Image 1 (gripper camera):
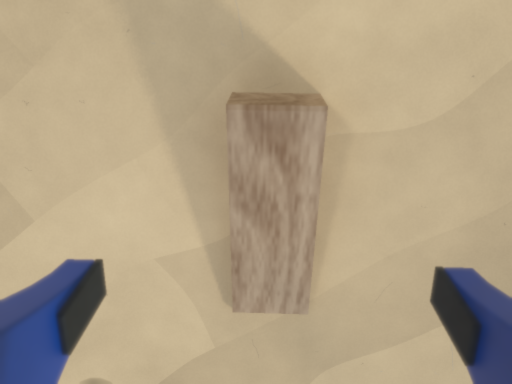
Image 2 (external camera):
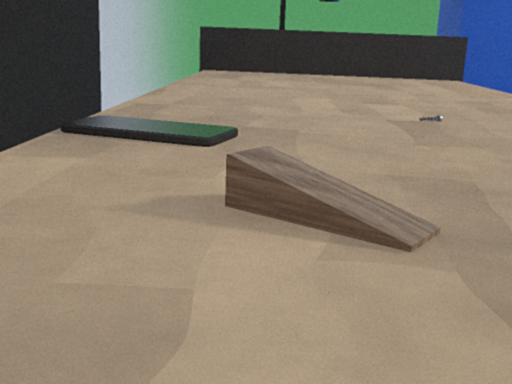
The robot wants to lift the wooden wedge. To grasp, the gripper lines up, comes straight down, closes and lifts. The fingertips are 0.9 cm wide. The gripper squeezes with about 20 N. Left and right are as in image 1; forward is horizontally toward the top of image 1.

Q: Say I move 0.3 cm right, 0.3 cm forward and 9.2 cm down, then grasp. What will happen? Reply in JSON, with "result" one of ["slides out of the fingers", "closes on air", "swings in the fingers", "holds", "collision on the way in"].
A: {"result": "holds"}

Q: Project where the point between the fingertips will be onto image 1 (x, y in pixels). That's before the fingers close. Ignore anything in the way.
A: (277, 152)
